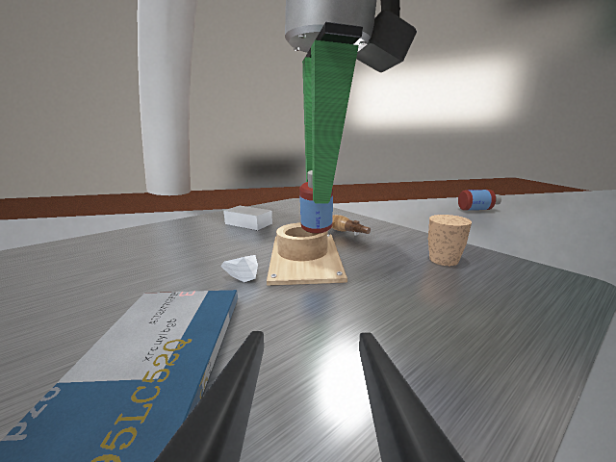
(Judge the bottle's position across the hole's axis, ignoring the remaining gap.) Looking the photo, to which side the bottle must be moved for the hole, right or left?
Left

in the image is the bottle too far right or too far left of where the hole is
too far right

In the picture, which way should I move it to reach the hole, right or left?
left

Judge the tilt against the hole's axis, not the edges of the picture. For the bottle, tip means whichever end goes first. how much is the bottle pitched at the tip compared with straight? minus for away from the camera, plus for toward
-10.4°
